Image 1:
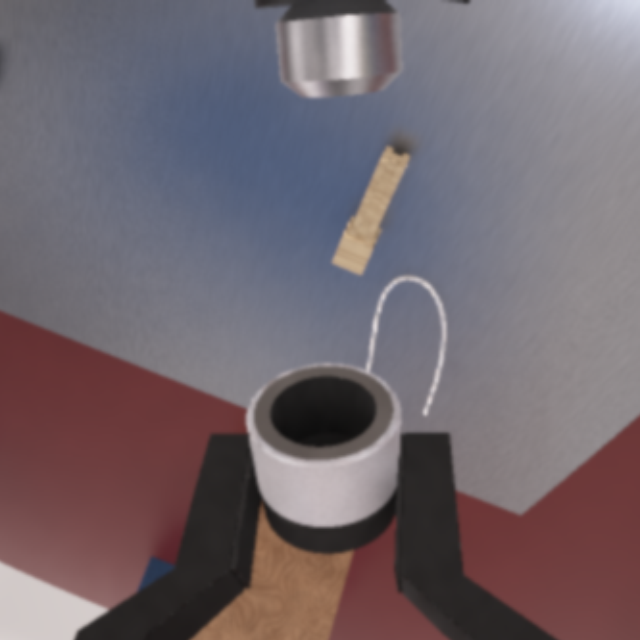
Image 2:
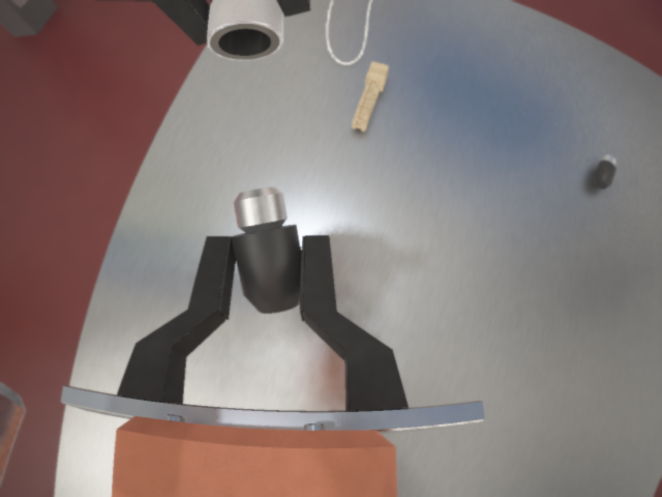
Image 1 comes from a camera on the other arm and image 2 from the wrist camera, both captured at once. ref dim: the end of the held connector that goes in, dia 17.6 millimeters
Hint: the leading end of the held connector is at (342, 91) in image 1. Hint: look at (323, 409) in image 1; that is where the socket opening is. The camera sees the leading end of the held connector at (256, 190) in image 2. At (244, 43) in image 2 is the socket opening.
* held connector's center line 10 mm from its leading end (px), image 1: (338, 26)
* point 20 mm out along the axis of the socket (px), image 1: (316, 309)
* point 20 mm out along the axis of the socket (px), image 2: (243, 94)
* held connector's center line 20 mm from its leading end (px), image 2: (267, 247)
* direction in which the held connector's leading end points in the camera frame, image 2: [-0.17, -0.98, -0.13]
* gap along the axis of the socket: 49.2 mm
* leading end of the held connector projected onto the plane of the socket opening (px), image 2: (256, 63)
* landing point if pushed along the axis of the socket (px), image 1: (347, 355)
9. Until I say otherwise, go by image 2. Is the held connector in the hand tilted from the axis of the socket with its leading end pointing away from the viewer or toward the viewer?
toward
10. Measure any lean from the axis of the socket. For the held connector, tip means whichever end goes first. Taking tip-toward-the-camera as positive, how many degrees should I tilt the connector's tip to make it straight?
-5.7 degrees
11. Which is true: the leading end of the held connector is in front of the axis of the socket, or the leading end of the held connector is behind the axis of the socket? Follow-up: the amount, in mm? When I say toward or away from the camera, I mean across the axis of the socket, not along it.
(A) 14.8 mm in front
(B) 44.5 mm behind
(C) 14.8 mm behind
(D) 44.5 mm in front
C
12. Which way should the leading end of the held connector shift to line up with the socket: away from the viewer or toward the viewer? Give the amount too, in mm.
14.8 mm toward
